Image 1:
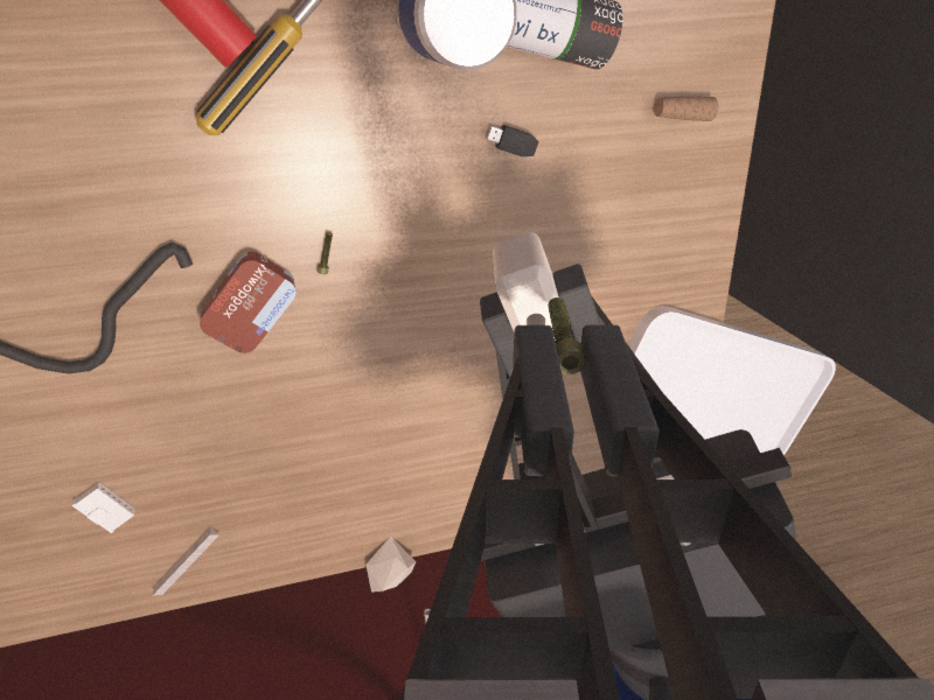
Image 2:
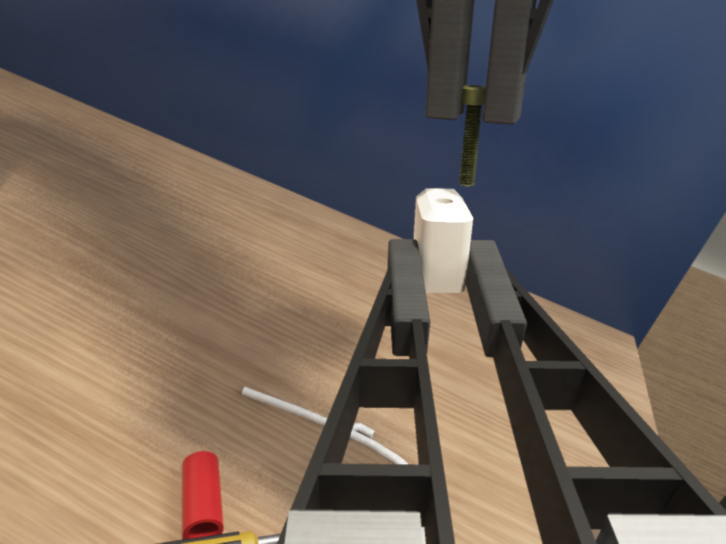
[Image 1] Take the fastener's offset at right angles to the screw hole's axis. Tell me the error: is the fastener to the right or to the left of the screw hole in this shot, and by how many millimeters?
To the right, 5.3 millimeters
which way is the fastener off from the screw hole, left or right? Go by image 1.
right
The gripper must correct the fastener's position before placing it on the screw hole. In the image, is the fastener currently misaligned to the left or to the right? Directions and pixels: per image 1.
To the right
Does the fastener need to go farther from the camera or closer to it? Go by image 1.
Farther from the camera, by 5.0 mm.
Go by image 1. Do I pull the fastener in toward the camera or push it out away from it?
Push it out away from the camera, 5.0 mm.
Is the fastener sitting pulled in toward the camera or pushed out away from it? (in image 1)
Pulled in toward the camera, 5.0 mm.
